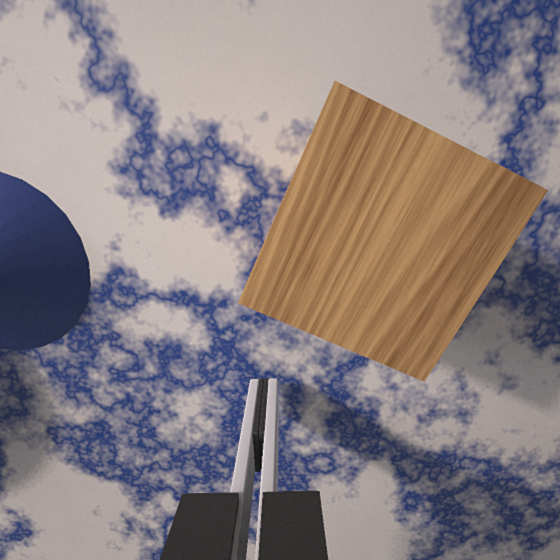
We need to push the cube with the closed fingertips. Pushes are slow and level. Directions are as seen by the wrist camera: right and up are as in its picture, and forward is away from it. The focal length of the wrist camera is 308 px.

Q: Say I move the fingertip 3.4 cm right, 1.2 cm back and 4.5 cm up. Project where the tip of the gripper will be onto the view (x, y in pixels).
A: (354, 285)

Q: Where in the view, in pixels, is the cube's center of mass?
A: (358, 236)

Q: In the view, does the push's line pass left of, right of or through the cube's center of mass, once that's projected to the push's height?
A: Right of it

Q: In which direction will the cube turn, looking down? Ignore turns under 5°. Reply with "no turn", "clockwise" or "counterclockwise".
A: counterclockwise
